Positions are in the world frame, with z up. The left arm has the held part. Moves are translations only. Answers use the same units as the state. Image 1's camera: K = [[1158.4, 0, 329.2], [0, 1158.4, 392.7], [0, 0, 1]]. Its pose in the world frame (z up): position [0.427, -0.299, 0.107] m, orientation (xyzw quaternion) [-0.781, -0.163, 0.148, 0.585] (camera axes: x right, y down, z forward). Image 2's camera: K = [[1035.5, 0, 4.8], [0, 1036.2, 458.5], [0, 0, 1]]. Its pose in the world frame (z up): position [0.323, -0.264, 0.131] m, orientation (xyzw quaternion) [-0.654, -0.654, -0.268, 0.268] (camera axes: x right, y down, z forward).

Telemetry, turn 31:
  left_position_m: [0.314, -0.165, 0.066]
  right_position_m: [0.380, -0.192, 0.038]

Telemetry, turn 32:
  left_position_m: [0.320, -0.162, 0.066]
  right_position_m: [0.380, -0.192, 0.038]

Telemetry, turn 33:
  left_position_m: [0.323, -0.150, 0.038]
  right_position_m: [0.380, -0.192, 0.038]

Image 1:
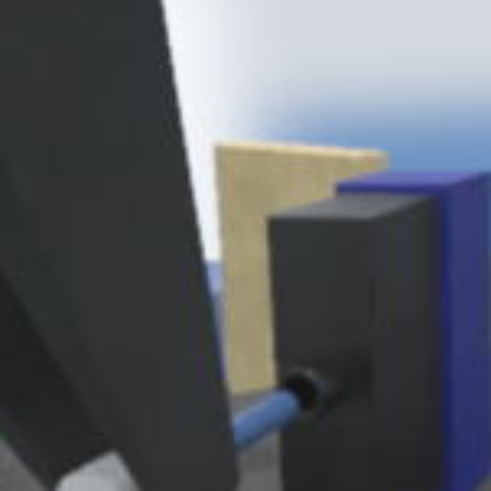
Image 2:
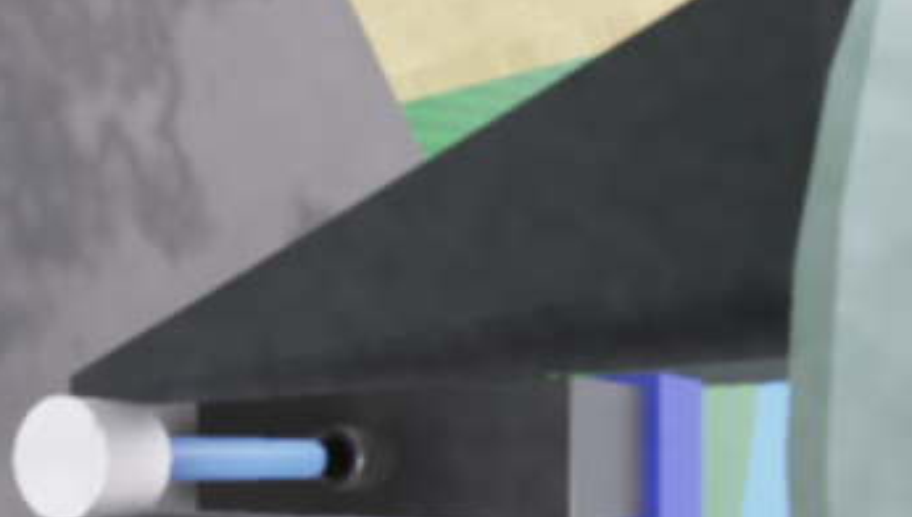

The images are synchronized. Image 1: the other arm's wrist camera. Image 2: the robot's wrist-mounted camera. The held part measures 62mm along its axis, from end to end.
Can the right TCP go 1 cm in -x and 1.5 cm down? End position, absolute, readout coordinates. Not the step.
[0.370, -0.192, 0.023]

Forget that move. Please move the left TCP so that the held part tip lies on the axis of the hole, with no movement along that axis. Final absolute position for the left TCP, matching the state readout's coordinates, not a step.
[0.323, -0.150, 0.038]

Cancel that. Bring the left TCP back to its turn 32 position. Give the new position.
[0.320, -0.162, 0.066]
